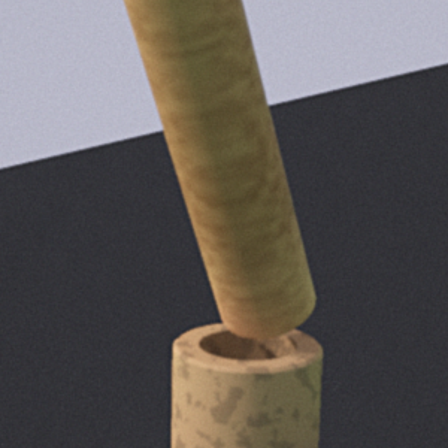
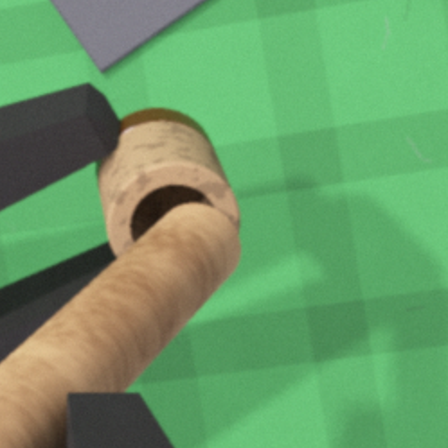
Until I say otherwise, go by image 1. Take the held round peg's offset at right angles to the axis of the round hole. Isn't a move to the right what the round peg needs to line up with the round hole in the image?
No
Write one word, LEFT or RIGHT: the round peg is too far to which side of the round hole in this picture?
RIGHT
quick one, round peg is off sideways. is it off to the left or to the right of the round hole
to the right
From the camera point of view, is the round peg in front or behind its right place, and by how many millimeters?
Behind, 2.2 mm
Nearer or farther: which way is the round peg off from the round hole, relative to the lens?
Farther
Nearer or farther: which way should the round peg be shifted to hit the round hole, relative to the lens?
Nearer
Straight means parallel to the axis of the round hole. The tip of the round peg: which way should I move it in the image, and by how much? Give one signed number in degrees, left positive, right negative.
14°
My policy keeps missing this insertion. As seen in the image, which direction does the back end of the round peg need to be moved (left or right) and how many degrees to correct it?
Right, 14 degrees
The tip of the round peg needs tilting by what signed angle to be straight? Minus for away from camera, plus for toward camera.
+23°
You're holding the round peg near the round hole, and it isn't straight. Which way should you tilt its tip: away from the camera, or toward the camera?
toward
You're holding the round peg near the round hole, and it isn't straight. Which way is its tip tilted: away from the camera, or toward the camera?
away
